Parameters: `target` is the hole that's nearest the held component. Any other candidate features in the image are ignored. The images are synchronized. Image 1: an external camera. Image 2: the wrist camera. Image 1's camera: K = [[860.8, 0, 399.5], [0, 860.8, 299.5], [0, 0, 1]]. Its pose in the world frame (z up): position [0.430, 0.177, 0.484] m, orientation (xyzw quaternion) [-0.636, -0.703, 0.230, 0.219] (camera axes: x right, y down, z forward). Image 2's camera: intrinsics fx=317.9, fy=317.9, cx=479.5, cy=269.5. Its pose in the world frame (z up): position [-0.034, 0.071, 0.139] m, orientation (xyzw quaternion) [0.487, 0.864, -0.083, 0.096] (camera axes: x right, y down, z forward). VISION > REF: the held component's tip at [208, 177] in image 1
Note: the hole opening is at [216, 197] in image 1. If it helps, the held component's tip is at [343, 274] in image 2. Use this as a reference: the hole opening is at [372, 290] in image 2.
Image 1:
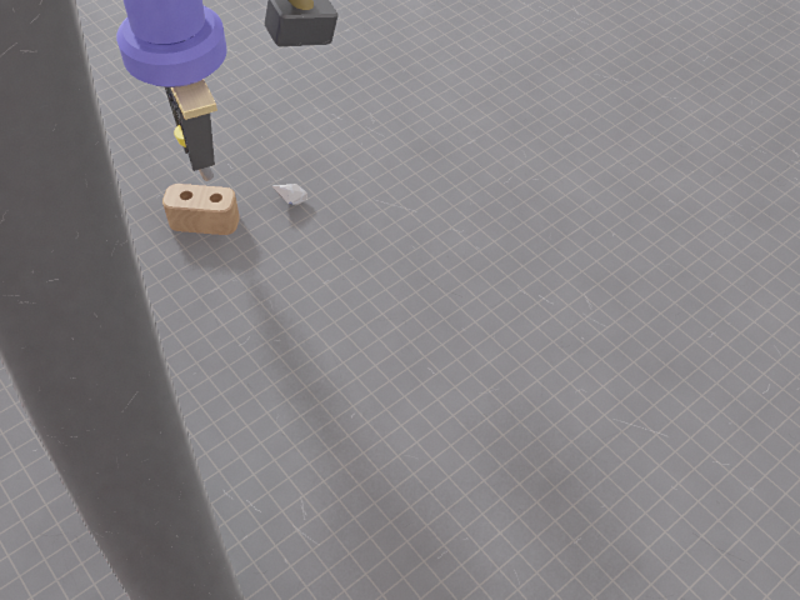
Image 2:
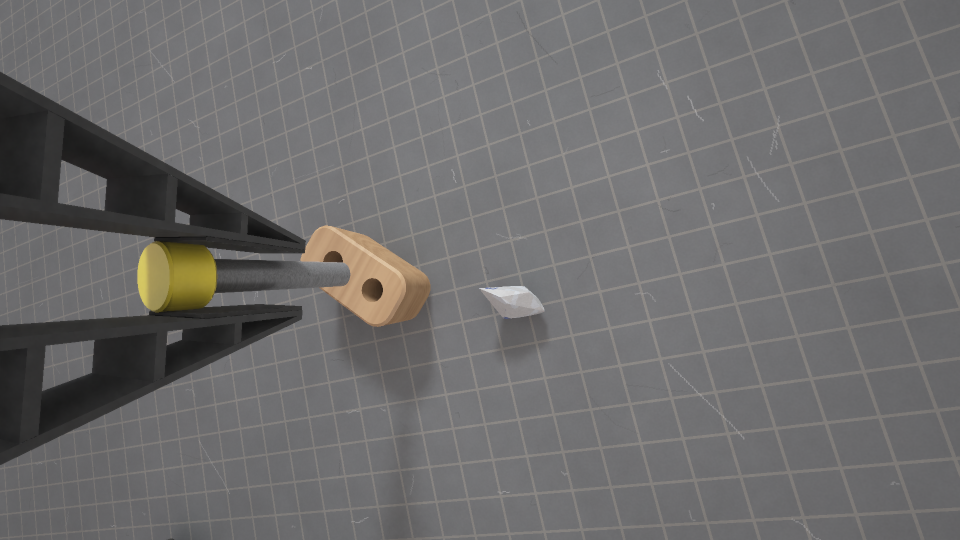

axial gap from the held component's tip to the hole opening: 16.5 mm

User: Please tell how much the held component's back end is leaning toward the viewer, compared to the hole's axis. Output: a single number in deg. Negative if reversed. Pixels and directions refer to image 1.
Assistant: +4
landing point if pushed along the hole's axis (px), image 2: [370, 275]
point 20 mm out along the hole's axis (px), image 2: [338, 290]
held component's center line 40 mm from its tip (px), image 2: [208, 276]
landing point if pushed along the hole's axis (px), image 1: [212, 193]
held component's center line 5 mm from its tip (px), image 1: [206, 172]

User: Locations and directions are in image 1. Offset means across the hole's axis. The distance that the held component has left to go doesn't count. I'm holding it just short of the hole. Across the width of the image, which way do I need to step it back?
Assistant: To the right.

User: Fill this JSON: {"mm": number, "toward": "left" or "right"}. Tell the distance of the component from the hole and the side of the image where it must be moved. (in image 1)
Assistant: {"mm": 2.0, "toward": "right"}
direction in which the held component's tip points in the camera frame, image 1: [0.12, 0.50, 0.86]

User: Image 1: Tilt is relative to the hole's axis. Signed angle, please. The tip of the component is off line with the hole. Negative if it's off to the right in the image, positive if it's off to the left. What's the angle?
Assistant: -10°

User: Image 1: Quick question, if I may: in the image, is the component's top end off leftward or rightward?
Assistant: It is off 10° leftward.
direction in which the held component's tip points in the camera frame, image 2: [0.41, 0.00, 0.91]
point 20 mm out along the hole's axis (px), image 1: [211, 178]

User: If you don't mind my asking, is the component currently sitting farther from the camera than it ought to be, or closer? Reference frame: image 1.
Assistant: farther

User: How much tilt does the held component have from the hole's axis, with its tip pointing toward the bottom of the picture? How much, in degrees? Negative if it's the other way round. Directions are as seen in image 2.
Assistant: -3

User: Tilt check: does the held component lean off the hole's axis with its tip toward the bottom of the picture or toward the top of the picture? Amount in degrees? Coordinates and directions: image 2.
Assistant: up, 3 degrees
